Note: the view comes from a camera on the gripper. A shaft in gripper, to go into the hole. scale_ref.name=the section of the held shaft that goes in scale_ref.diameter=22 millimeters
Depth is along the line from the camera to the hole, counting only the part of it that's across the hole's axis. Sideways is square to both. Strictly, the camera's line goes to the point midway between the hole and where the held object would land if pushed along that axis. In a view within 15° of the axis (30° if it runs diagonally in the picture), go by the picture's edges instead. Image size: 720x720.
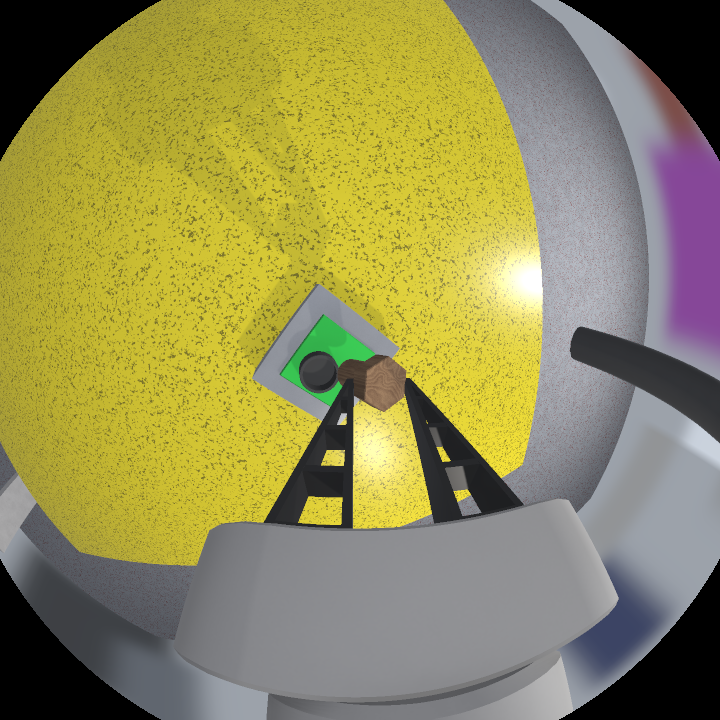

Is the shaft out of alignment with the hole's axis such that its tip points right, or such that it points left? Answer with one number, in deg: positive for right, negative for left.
-17
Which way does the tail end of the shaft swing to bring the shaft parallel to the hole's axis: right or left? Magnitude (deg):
17° left
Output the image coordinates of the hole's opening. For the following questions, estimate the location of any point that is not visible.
[319, 374]
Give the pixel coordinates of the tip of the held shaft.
[350, 373]
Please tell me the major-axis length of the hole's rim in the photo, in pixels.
34
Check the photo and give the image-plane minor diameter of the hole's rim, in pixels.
32
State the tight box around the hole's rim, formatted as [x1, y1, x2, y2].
[302, 358, 336, 390]
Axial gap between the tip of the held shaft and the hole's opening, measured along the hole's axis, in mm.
10.8 mm
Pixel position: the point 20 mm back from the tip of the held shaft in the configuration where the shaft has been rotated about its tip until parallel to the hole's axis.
[357, 383]
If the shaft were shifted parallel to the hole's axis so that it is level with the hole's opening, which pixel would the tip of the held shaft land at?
[347, 369]
